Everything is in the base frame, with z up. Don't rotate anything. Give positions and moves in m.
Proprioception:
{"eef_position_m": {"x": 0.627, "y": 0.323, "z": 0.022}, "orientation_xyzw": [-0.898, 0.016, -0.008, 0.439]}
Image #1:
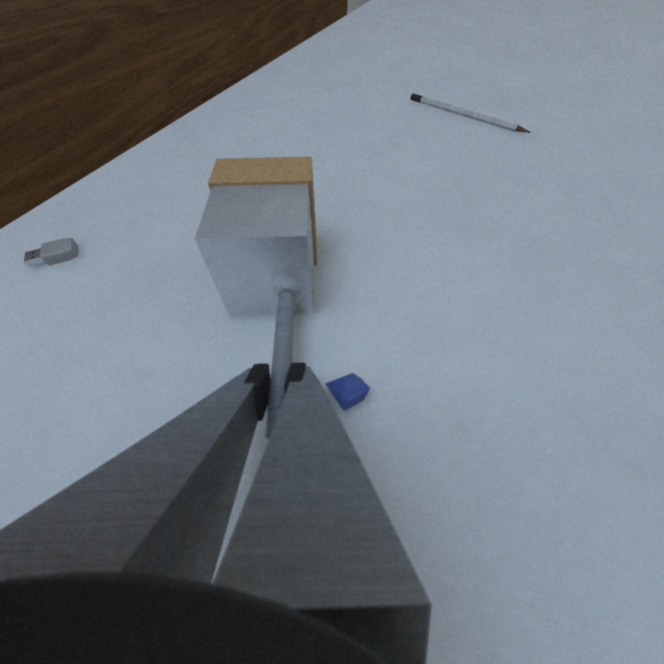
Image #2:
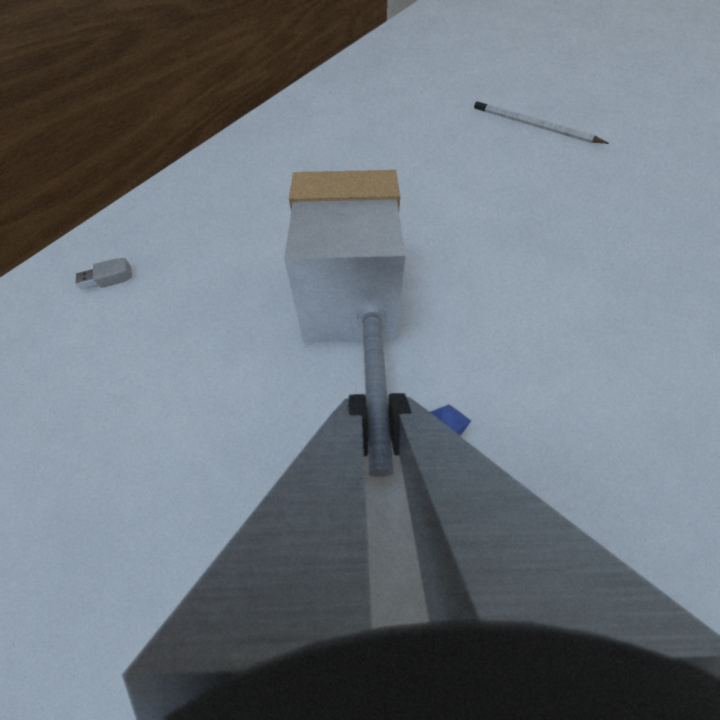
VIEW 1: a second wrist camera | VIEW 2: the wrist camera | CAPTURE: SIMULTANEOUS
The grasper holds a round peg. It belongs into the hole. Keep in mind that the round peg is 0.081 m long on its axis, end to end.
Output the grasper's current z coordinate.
0.022 m
